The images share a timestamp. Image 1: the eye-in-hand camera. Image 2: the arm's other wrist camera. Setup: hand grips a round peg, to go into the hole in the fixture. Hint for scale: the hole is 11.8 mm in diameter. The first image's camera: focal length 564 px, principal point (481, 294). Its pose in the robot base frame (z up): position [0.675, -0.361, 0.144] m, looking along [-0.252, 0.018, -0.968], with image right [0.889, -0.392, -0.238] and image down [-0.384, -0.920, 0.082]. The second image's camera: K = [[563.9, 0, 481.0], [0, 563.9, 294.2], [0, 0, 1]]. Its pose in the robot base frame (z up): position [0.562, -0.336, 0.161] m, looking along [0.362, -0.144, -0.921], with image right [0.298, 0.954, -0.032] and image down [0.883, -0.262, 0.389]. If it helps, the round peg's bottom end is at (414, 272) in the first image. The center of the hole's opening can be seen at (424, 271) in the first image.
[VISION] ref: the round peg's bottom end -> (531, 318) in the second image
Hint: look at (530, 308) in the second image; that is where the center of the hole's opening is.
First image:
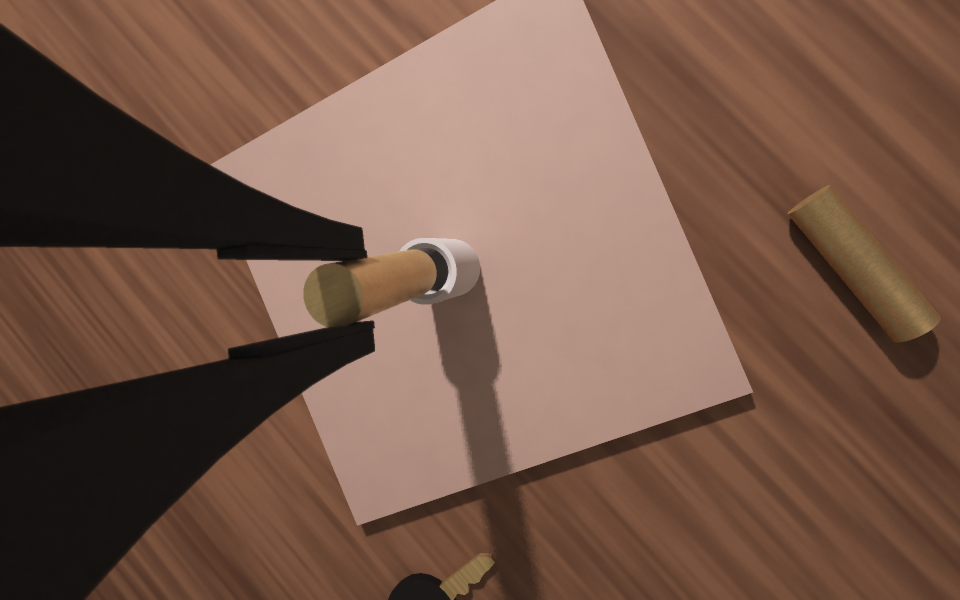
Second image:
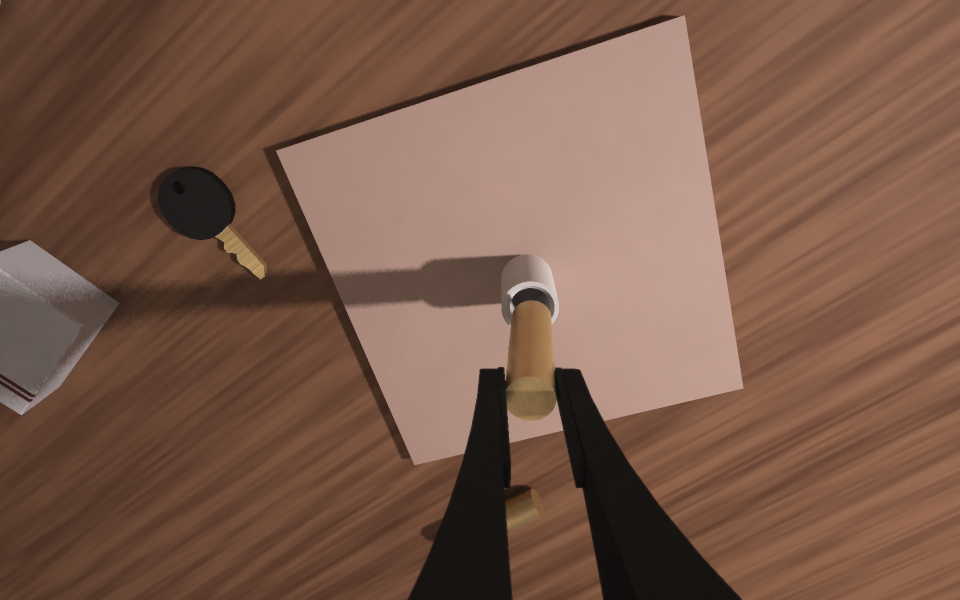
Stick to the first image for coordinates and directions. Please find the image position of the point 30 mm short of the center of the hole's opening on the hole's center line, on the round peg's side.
(373, 277)
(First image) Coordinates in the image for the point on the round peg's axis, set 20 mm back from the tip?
(380, 282)
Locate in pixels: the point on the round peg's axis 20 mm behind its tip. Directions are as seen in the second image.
(530, 353)
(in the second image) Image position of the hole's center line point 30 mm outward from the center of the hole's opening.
(536, 359)
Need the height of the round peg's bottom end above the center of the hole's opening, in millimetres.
7
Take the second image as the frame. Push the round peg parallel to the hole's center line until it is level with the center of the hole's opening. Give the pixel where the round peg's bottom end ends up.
(530, 308)
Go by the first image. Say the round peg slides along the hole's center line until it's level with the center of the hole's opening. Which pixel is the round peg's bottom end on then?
(424, 271)
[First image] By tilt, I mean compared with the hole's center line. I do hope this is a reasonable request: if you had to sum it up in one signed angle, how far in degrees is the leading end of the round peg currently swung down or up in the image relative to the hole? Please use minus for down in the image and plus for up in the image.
+3°
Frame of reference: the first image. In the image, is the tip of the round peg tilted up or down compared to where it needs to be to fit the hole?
up
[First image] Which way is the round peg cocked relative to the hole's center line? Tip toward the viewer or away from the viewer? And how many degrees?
0°
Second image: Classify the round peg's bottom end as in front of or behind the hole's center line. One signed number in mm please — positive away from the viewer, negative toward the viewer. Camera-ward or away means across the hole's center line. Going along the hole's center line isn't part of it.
0
